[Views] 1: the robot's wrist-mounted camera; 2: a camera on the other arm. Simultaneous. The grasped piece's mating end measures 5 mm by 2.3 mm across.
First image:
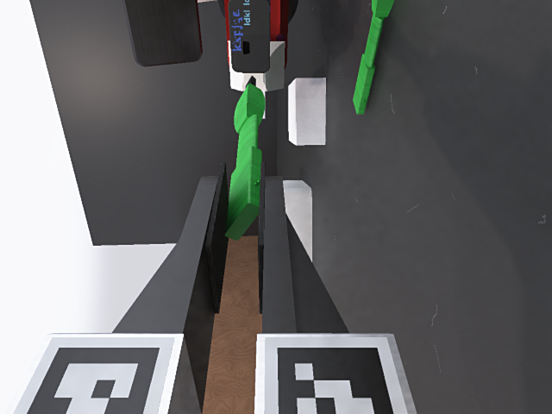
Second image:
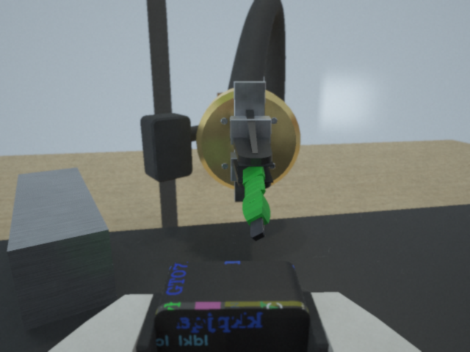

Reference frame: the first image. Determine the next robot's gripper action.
Tilt the grasped piece's tail end 2 degrees to the near side, pivoting on its tip. Twist it 31 degrees counterclockwise, as seen from its tail end. Shift the grasped piece 3.9 mm left and 4.0 mm to the near side. Then push it straight in.

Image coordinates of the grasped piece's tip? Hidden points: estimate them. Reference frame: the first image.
(251, 81)

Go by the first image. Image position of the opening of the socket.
(246, 47)

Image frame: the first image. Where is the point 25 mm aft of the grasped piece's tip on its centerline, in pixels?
(249, 110)

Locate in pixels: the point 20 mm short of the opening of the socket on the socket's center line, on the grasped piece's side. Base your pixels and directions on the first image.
(243, 62)

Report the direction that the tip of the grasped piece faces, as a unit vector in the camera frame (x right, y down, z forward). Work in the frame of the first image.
[-0.02, -0.64, 0.77]

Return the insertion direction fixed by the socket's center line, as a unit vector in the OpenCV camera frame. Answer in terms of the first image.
[0.00, -0.60, 0.80]

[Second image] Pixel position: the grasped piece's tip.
(258, 237)

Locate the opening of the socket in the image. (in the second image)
(249, 284)

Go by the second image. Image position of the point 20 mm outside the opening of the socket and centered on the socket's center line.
(246, 242)

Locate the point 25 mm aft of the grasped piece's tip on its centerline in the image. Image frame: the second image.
(256, 206)

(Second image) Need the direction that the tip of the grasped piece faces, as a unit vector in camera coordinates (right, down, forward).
[-0.03, 0.31, -0.95]

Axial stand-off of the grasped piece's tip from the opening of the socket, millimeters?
28.7 mm

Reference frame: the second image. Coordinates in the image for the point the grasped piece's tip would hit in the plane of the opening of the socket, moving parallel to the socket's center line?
(268, 295)

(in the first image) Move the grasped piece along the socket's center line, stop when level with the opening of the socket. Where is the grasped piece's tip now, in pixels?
(253, 58)

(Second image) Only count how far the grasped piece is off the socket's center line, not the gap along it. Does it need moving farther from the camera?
No.

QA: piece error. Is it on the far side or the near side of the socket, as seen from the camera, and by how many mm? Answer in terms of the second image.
Far side, 3.7 mm

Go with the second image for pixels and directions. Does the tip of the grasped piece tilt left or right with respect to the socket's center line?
Left

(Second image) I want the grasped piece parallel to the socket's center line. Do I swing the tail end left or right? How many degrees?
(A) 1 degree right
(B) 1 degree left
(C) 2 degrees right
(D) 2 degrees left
D
